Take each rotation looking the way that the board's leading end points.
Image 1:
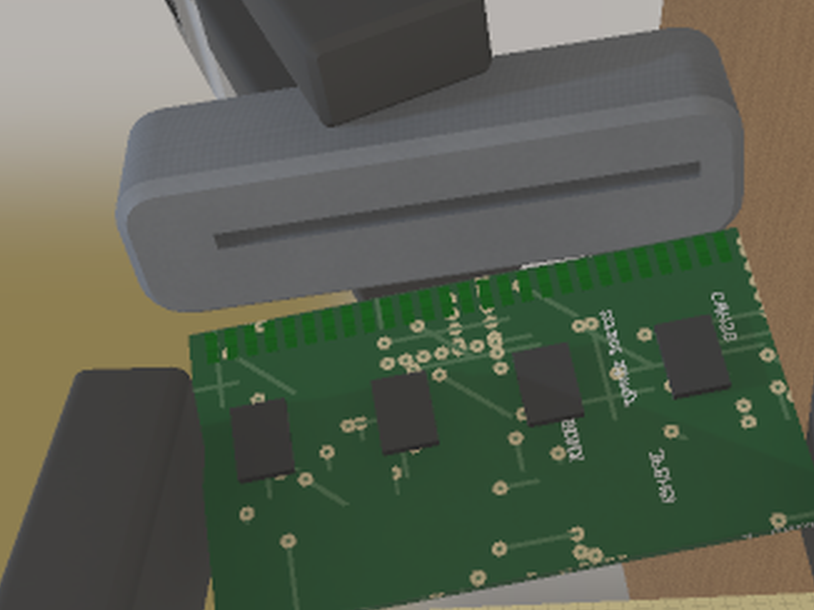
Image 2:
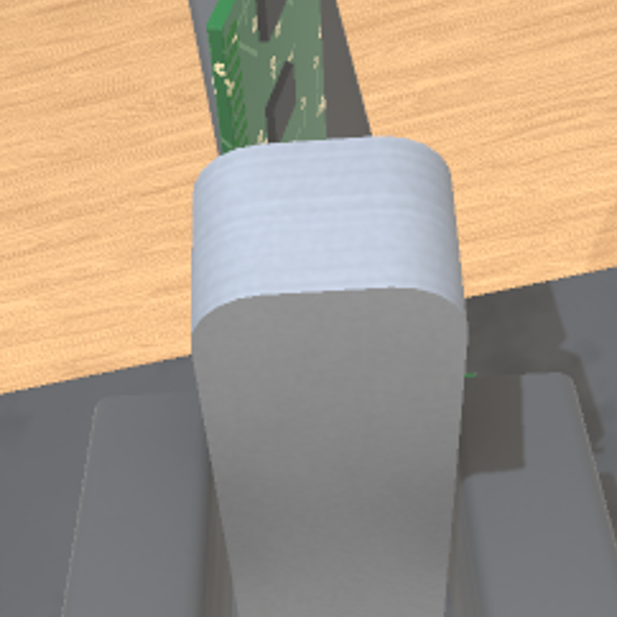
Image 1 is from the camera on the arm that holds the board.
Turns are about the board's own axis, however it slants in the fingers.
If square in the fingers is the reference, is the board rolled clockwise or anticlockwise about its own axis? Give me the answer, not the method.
Anticlockwise
